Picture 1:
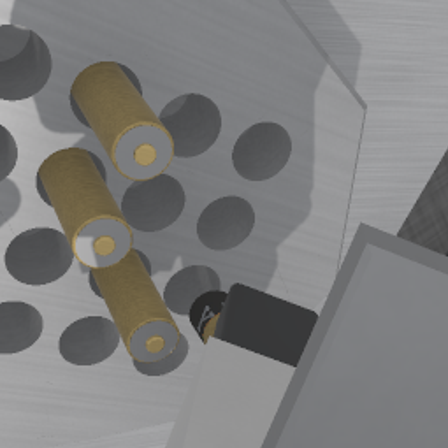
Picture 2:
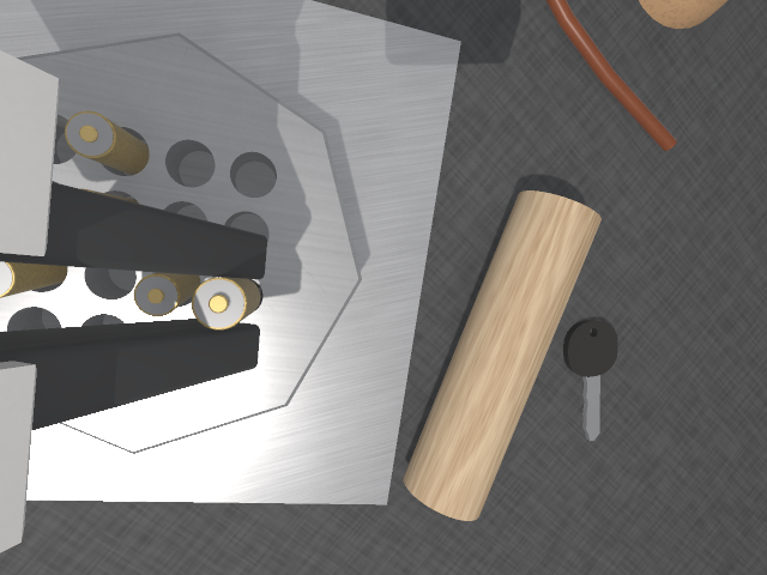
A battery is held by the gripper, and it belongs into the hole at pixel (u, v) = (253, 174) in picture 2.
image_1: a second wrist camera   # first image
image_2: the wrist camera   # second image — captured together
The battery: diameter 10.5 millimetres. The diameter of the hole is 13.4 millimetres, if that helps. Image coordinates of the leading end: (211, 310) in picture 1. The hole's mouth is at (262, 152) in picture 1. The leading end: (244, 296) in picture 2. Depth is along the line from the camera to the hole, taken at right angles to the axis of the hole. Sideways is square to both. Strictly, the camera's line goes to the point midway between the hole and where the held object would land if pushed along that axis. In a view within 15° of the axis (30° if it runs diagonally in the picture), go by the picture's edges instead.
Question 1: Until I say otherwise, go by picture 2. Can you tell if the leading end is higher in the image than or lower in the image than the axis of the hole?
Lower

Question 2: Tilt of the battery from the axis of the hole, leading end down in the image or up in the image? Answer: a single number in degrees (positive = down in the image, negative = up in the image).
6

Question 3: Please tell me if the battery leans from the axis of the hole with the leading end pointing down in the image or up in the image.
Down

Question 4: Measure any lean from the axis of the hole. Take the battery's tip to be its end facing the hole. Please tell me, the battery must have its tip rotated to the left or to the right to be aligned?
To the left.
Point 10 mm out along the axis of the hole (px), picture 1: (281, 173)
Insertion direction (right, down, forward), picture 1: [-0.42, -0.55, 0.72]
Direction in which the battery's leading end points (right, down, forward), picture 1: [-0.41, -0.46, 0.79]
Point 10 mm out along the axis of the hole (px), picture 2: (252, 170)
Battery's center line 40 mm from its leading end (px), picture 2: (222, 302)
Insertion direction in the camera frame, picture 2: [-0.23, -0.12, 0.97]
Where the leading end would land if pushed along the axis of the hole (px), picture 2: (245, 292)
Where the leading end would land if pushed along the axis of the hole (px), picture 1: (200, 292)

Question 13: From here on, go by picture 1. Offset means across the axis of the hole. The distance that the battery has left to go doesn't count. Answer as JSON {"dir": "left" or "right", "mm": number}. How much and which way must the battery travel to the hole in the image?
{"dir": "right", "mm": 28.8}

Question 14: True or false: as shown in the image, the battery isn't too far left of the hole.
False
